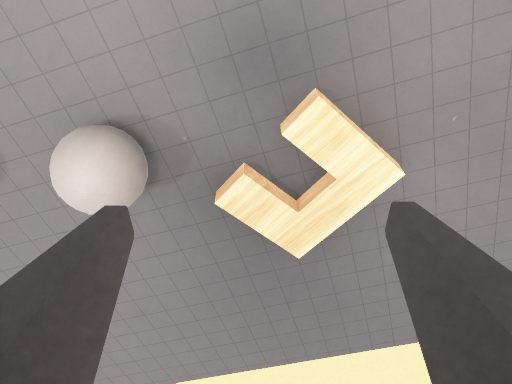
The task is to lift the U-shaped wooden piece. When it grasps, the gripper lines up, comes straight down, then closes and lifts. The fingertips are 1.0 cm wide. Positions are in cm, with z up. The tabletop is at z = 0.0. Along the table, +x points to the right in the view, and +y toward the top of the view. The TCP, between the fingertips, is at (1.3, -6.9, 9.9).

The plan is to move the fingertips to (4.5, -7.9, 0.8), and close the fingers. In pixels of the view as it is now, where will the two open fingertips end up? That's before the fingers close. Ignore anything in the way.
(254, 117) and (391, 115)

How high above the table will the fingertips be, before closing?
0.8 cm

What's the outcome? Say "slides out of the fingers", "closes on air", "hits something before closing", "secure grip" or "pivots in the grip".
slides out of the fingers

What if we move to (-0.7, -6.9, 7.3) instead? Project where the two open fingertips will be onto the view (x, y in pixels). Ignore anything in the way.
(89, 169) and (298, 166)
